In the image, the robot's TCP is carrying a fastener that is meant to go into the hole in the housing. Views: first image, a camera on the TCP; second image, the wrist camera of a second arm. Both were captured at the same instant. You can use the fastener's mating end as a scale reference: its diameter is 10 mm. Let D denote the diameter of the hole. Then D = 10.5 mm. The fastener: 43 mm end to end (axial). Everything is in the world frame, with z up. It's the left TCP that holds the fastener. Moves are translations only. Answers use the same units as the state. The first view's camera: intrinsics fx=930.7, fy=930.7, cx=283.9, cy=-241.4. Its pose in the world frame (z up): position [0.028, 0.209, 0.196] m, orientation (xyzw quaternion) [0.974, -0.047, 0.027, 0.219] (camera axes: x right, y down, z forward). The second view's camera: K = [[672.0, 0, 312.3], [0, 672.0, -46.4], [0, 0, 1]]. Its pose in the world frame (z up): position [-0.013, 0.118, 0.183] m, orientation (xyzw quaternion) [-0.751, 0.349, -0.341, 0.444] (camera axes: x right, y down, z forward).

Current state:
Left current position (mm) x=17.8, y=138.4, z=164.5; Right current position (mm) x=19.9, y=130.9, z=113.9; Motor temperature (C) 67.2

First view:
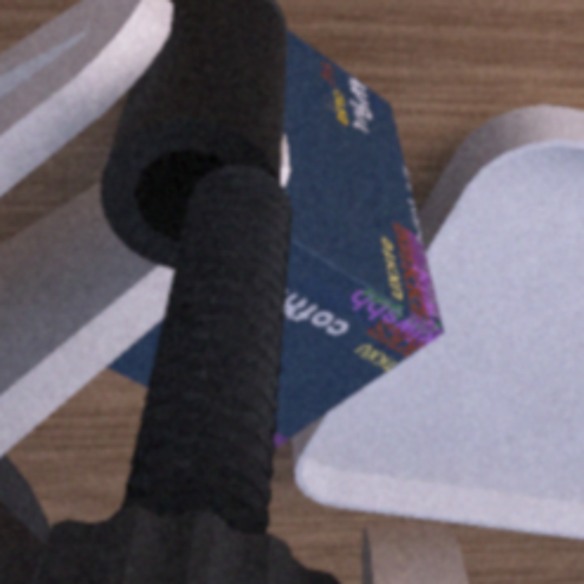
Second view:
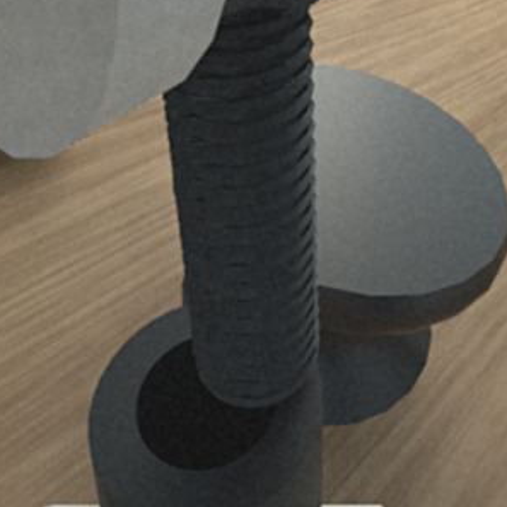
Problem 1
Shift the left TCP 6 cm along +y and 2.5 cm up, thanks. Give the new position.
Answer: x=17.8, y=198.4, z=189.5
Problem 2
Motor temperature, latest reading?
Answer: 67.2 C
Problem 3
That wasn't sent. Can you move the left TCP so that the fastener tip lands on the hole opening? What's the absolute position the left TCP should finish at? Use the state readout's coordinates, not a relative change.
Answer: x=13.0, y=139.3, z=163.6
